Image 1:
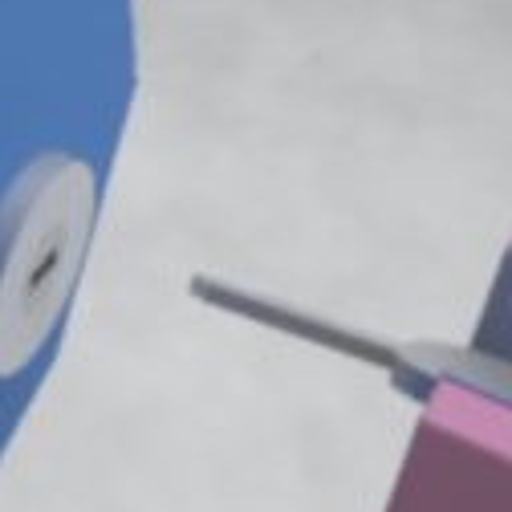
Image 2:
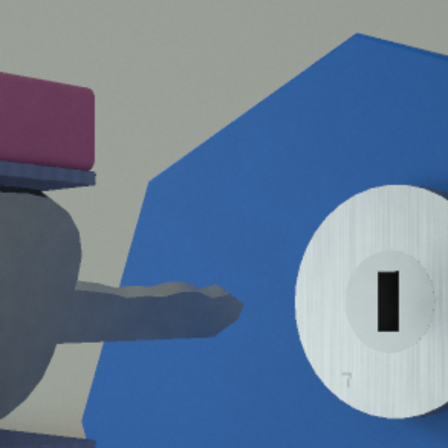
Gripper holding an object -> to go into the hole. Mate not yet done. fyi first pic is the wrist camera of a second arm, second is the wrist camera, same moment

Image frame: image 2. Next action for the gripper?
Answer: Tilt the object's rear end 3° toward the viewer, pivoting on its tip. Twist it 29° anticlockwise, as seen from its rear end. Move the object 1 mm toward the top of the picture and 7 mm toward the viewer. Then slide it straight in.
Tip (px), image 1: (193, 282)
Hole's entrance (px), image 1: (43, 269)
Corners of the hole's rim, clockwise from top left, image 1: (57, 244), (55, 263), (28, 294), (30, 275)
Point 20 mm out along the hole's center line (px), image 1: (187, 327)
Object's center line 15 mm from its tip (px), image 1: (309, 324)
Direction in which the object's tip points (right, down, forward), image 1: [-0.88, -0.30, 0.38]
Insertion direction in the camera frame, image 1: [-0.88, -0.33, 0.34]
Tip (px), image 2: (234, 306)
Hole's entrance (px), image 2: (388, 301)
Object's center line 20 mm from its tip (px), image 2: (103, 309)
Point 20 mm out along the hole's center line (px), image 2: (284, 300)
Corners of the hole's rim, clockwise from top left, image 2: (377, 271), (399, 270), (399, 332), (377, 331)
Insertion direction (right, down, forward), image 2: [0.78, 0.00, 0.63]
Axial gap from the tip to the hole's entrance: 20 mm
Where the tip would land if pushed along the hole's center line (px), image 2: (338, 307)
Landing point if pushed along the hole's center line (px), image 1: (46, 225)
